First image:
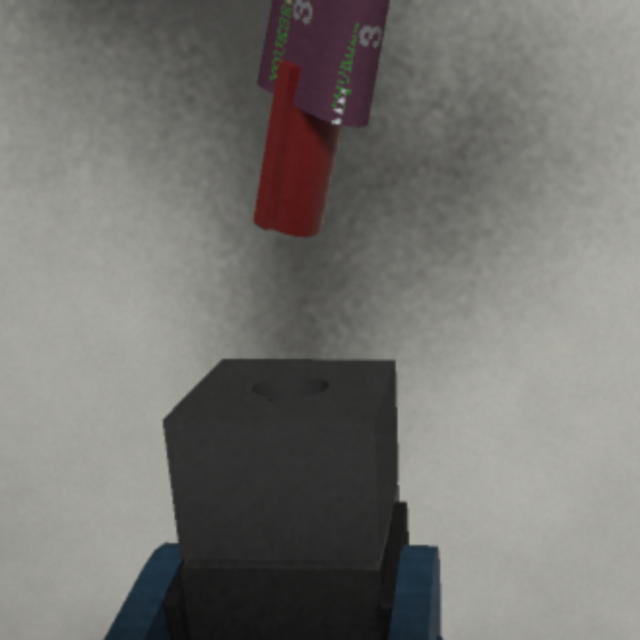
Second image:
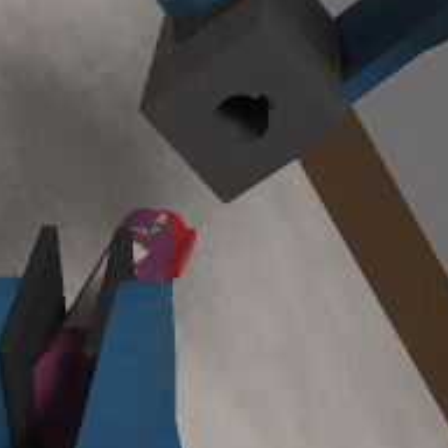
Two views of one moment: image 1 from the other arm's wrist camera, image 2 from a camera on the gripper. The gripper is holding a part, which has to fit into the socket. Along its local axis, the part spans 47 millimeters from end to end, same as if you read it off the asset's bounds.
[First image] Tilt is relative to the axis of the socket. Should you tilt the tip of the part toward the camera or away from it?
toward
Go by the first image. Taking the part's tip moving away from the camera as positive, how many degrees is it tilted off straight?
12°
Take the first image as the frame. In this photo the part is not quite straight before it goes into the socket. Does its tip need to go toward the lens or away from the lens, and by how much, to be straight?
Toward the lens, 12°
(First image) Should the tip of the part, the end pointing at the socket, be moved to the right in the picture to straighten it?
Yes
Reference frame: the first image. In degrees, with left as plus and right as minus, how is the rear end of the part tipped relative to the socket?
-13°
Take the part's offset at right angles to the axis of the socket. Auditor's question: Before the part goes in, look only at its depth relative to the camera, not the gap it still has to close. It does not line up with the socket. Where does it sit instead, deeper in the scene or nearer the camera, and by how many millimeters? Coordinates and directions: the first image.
Deeper in the scene, 11.7 mm
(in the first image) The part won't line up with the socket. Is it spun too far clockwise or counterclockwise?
It's spun 38° too far clockwise.
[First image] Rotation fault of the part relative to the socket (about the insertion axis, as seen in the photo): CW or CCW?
CW
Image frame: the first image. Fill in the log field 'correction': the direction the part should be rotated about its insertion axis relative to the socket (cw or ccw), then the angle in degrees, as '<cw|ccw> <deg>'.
ccw 38
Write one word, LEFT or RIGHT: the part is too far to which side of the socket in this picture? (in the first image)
RIGHT
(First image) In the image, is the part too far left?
No
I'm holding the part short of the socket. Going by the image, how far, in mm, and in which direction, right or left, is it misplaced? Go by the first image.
0.9 mm, right
